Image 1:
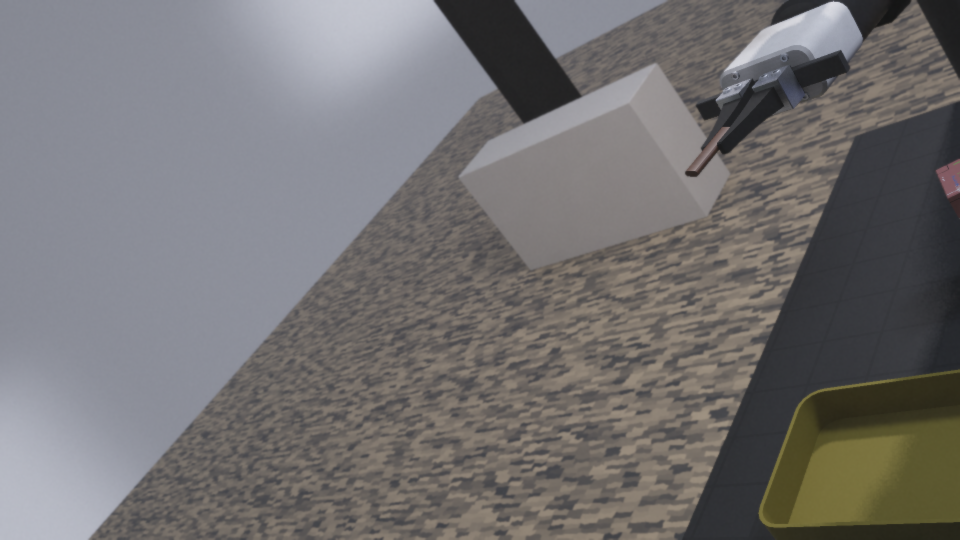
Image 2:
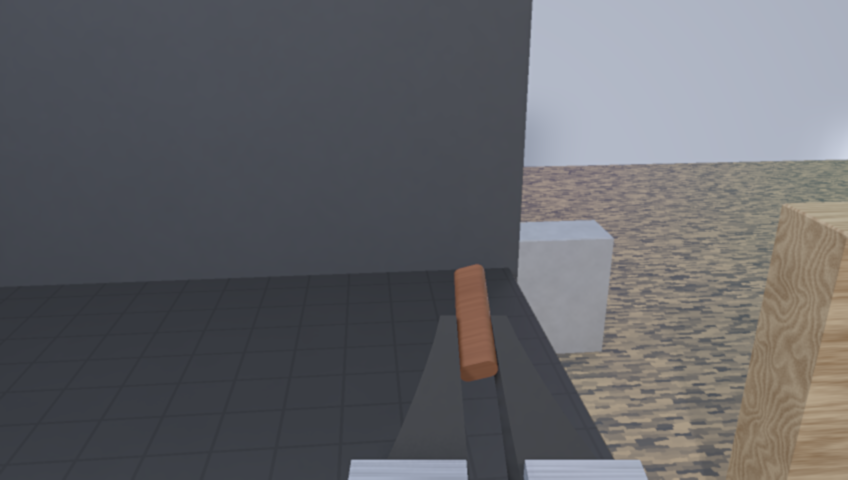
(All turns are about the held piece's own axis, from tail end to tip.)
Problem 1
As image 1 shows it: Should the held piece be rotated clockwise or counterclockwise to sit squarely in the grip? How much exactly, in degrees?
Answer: counterclockwise, 17°
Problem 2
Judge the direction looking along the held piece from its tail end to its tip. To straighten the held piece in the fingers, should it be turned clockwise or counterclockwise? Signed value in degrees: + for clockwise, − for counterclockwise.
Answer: 17
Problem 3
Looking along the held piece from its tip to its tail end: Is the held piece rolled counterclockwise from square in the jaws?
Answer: no
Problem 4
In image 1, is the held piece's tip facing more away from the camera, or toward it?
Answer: toward
